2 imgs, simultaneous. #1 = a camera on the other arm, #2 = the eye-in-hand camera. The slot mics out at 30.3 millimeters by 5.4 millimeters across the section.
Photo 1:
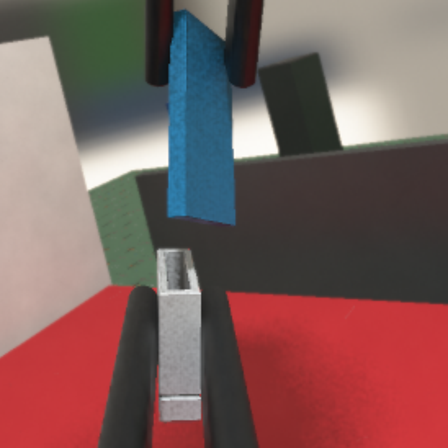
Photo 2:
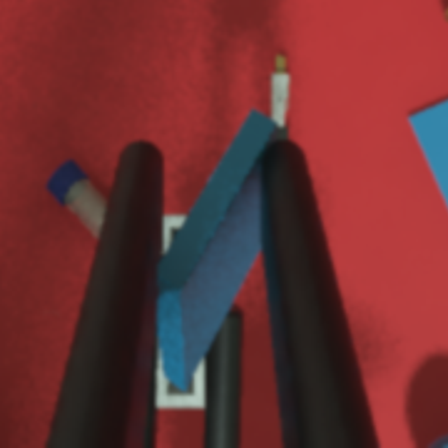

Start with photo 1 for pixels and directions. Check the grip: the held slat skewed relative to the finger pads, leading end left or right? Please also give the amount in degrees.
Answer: 1° left

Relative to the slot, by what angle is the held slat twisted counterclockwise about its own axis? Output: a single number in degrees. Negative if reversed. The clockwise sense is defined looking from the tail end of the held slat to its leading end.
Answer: -32

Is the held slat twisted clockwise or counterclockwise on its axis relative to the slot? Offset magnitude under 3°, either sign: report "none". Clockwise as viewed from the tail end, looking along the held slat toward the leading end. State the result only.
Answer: Clockwise

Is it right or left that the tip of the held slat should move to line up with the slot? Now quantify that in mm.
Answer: 7.2 mm left

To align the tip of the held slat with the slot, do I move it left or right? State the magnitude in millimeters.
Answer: 7.2 mm left

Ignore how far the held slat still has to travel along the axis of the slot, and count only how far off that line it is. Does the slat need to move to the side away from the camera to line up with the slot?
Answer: No

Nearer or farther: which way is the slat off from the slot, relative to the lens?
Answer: Farther

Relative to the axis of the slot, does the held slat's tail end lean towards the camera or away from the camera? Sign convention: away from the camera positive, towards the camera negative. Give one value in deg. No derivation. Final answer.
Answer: 19

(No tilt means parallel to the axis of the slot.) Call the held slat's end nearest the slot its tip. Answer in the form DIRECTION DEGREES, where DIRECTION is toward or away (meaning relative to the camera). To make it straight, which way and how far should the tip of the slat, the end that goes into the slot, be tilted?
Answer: away 19

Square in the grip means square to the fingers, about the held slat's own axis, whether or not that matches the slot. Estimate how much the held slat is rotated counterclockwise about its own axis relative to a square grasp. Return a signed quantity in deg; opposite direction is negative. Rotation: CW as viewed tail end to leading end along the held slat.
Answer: -31
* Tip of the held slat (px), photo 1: [204, 222]
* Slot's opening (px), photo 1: [176, 268]
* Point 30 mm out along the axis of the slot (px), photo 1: [176, 152]
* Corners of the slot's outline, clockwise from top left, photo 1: [164, 251], [183, 250], [191, 289], [168, 289]
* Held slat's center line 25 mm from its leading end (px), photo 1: [203, 128]
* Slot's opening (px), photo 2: [181, 306]
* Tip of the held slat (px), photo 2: [215, 307]
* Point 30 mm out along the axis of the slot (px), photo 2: [173, 314]
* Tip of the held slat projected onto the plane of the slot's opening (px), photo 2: [216, 305]
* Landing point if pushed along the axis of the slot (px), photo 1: [204, 267]

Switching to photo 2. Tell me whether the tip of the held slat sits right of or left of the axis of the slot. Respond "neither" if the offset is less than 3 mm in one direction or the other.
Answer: Right
